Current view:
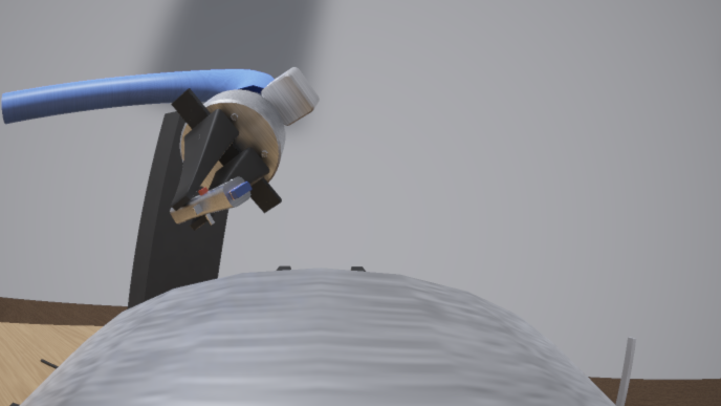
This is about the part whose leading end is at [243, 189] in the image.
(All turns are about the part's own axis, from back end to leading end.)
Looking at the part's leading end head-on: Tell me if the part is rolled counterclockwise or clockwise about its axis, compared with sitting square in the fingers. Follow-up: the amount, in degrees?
14.1° clockwise
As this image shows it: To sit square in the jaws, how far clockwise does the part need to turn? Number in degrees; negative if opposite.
-14.1
